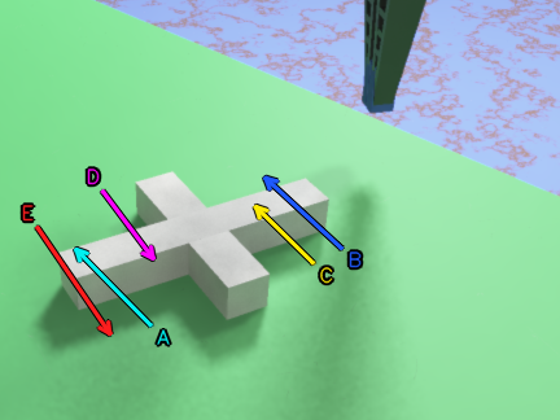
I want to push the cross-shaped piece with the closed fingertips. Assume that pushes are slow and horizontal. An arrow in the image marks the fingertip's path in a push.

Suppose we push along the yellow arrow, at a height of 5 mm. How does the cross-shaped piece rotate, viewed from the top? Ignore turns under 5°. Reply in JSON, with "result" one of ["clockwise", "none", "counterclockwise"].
{"result": "counterclockwise"}
